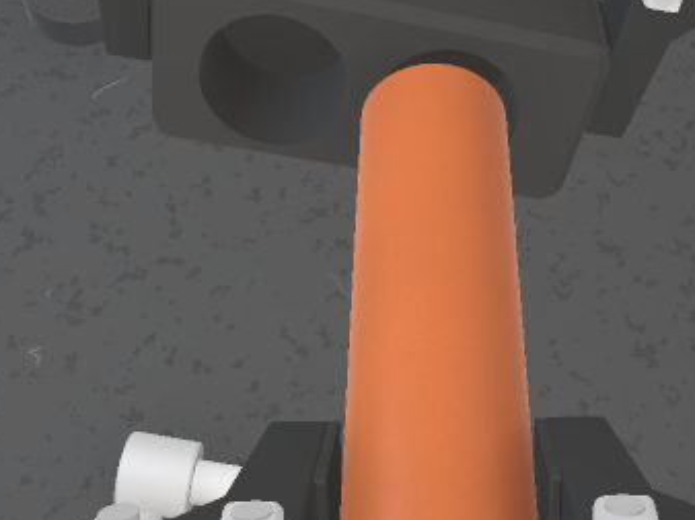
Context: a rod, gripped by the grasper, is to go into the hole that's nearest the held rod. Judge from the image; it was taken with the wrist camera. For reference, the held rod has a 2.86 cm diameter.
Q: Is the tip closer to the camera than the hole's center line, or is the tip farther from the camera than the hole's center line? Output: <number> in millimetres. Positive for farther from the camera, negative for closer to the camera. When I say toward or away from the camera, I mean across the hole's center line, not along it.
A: -1

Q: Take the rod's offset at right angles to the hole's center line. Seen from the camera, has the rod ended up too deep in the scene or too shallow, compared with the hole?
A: Too shallow

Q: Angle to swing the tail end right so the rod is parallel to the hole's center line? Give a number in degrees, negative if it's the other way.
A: 0

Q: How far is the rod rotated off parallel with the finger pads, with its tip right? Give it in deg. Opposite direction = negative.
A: 0

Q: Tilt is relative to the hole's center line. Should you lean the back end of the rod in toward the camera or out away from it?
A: toward
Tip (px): [433, 122]
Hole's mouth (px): [445, 114]
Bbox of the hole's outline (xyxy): [372, 49, 518, 172]
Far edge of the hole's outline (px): [446, 173]
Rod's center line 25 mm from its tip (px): [434, 214]
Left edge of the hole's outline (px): [372, 115]
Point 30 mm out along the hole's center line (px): [447, 210]
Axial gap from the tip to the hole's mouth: 4 mm
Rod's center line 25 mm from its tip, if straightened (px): [434, 203]
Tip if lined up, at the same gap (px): [445, 127]
